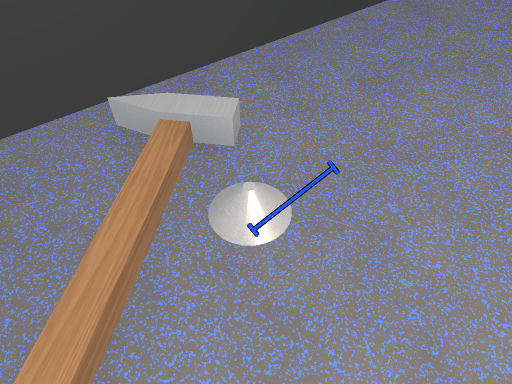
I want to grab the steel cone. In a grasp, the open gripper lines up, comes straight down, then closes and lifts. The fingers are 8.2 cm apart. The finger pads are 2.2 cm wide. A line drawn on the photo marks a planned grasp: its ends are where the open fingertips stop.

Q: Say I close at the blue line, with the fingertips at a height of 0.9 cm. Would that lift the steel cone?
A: No.
